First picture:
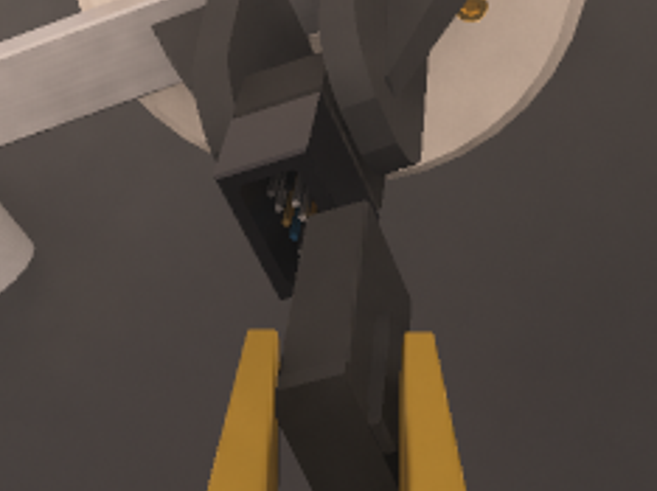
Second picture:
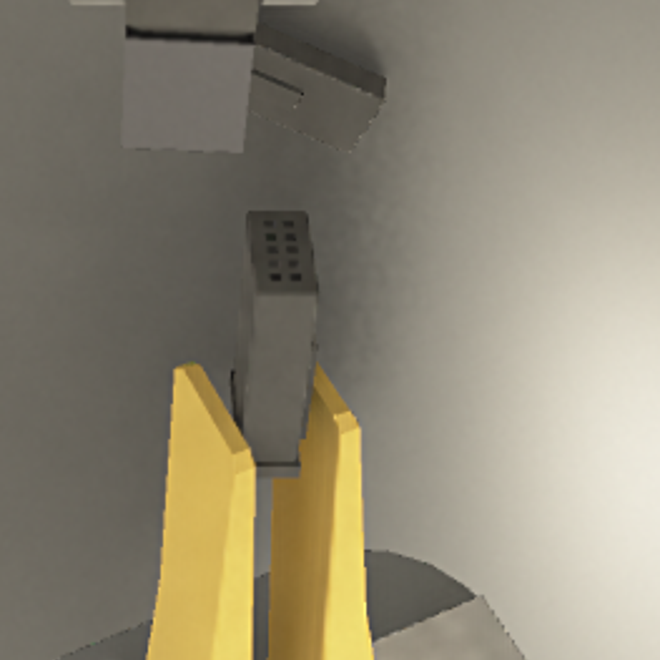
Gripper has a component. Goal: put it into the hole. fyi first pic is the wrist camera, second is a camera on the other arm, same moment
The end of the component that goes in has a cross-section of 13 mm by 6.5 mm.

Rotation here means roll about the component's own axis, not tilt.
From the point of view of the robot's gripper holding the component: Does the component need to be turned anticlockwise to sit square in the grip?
No

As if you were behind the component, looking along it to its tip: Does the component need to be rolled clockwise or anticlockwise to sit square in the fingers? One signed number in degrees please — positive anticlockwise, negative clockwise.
-21.6

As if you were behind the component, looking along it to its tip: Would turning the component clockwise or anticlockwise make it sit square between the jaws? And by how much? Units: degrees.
21.6 degrees clockwise
